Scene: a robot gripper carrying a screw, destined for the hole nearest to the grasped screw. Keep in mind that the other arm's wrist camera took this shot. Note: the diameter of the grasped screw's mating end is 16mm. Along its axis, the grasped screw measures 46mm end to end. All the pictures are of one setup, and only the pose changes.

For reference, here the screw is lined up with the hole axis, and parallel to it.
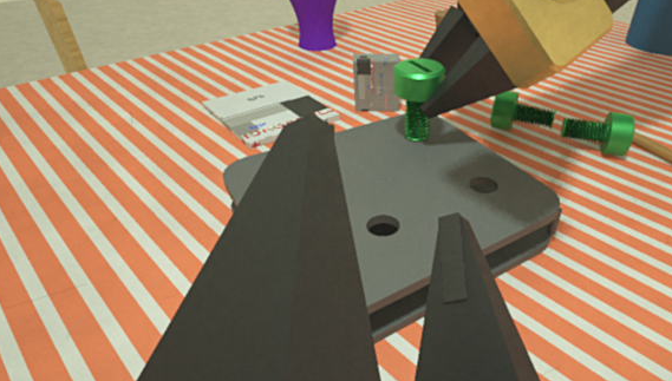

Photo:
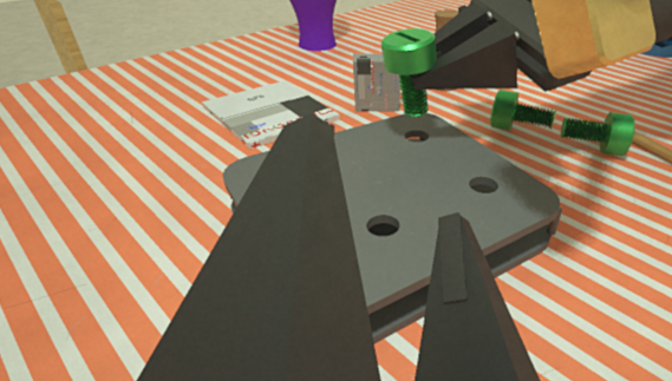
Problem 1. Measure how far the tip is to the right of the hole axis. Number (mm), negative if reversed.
-1
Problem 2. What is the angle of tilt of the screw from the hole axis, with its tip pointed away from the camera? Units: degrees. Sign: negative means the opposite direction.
2.4
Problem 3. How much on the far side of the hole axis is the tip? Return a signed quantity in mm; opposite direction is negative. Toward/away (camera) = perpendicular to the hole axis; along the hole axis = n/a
-2
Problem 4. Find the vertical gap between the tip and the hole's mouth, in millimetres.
19
